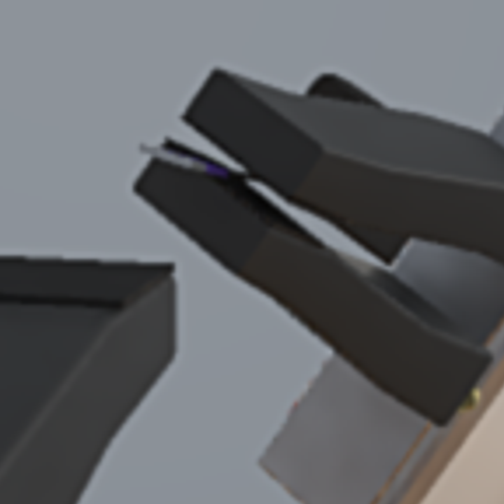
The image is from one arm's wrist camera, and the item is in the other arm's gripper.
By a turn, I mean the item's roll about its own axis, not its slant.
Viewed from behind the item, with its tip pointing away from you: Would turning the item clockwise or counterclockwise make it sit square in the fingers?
Counterclockwise
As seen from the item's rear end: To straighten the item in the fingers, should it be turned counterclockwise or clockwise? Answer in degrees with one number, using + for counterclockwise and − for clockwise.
18
